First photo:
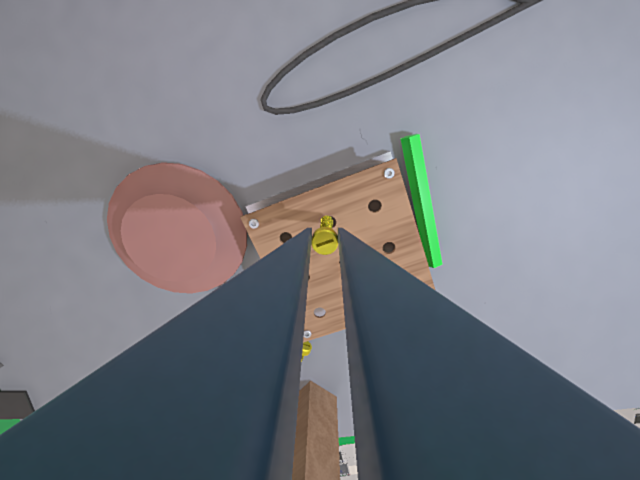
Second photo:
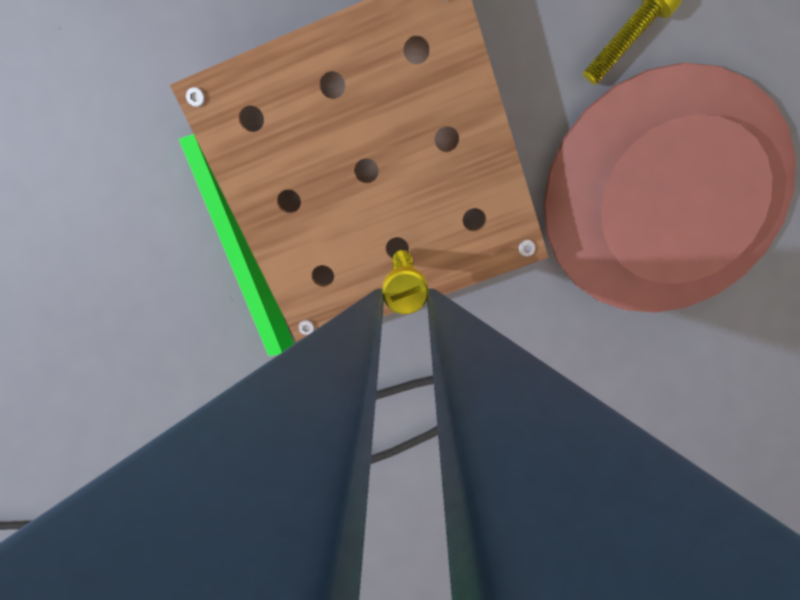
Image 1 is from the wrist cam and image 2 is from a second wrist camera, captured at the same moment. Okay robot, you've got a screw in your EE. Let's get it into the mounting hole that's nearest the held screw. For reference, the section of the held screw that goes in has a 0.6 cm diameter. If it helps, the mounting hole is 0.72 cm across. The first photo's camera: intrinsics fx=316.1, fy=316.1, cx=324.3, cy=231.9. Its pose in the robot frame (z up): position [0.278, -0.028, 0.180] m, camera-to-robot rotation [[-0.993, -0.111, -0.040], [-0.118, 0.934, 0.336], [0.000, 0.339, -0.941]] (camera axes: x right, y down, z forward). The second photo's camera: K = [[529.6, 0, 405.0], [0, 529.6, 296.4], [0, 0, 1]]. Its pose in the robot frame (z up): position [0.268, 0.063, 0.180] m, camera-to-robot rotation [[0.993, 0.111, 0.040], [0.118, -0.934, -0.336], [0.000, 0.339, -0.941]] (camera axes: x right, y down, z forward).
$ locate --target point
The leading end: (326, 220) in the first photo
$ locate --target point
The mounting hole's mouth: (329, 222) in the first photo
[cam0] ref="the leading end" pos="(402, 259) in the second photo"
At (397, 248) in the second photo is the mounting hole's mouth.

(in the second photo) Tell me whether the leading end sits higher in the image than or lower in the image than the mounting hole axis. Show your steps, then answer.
Leading end at (402, 259), mounting hole at (397, 248)
Gap along the axis ≈ 4.0 mm
Pushed straight in, it lands at (402, 255)
Its miss has a component of 7.2 px down in the image
Scale that way ≈ 3.16 px/mm
Offset = 7.2 / 3.16 = 2.3 mm
So: lower

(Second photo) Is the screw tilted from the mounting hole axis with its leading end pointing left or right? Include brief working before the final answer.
Leading end at (402, 259)
30 mm back along its center line: (405, 292)
If it were straight, that would be at (401, 292)
The difference has a component of 4.0 px right
At about 4.05 px/mm, that's 4.0 / 4.05 = 1.0 mm
Its back end leans asin(1.0 / 30) = 2° that way, so its leading end points left
So: left

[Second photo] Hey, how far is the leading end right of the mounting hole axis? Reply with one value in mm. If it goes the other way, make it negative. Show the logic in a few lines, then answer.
Leading end at (402, 259), mounting hole at (397, 248)
Gap along the axis ≈ 4.0 mm
Pushed straight in, it lands at (402, 255)
Its miss has a component of 5.1 px right
Scale that way ≈ 3.26 px/mm
Offset = 5.1 / 3.26 = 1.6 mm
So: 1.6
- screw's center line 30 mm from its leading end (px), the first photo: (324, 242)
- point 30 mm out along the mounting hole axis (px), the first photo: (330, 243)
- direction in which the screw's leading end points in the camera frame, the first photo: [0.03, -0.34, 0.94]
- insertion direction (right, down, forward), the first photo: [0.00, -0.34, 0.94]
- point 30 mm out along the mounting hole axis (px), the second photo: (395, 278)
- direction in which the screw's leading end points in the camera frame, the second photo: [-0.03, -0.34, 0.94]
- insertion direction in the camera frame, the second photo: [0.00, -0.34, 0.94]
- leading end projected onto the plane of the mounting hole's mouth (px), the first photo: (326, 218)

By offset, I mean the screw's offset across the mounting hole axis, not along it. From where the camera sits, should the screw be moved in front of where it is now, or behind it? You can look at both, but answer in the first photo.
behind

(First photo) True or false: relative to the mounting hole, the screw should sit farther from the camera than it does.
True

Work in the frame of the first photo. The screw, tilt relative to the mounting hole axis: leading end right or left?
right

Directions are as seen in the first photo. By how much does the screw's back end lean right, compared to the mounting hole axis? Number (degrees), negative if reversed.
-2
